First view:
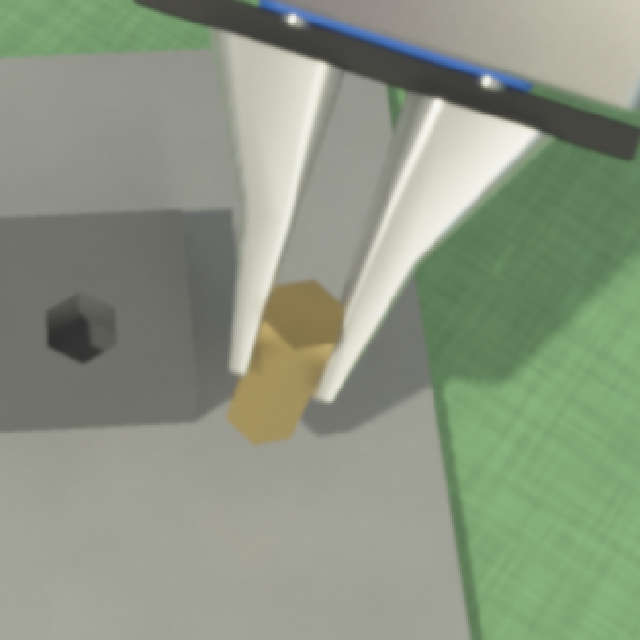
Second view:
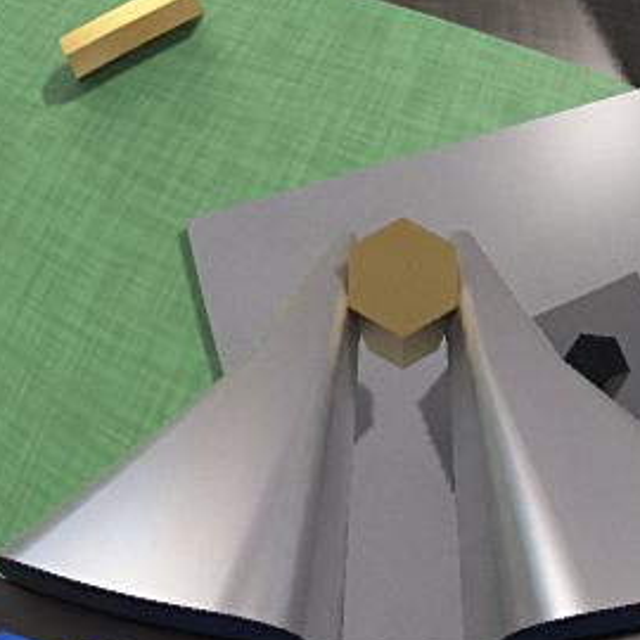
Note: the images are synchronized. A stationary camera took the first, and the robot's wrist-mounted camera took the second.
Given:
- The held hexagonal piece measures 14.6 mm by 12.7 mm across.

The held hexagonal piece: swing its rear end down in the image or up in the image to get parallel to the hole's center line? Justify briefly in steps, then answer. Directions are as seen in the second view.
Tip at (402, 330)
30 mm back along its center line: (402, 295)
If it were straight, that would be at (424, 286)
The difference has a component of 8.6 px down in the image
At about 7.16 px/mm, that's 8.6 / 7.16 = 1.2 mm
Its rear end leans asin(1.2 / 30) = 2° that way, so its tip points up in the image
Answer: up
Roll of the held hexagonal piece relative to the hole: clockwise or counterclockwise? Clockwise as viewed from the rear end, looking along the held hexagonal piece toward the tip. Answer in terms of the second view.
clockwise
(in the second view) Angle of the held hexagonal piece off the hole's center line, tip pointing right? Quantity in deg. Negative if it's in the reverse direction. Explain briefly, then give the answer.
Tip at (402, 330)
30 mm back along its center line: (402, 295)
If it were straight, that would be at (424, 286)
The difference has a component of 21.0 px left
At about 7.46 px/mm, that's 21.0 / 7.46 = 2.8 mm
Its rear end leans asin(2.8 / 30) = 5° that way, so its tip points right
Answer: 5
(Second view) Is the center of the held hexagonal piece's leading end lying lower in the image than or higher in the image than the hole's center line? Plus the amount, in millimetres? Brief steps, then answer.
Tip at (402, 330), hole at (596, 368)
Gap along the axis ≈ 2.8 mm
Pushed straight in, it lands at (401, 333)
Its miss has a component of 39.8 px up in the image
Scale that way ≈ 5.09 px/mm
Offset = 39.8 / 5.09 = 7.8 mm
Answer: 7.8 mm higher
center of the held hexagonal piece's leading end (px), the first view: (263, 411)
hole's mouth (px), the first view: (81, 327)
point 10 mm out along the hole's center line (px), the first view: (81, 304)
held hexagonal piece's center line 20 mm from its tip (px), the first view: (282, 365)
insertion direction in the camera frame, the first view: [-0.03, 0.51, 0.86]
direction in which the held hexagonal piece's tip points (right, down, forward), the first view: [-0.13, 0.52, 0.85]
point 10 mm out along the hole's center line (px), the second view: (617, 359)
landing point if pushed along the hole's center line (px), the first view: (262, 417)
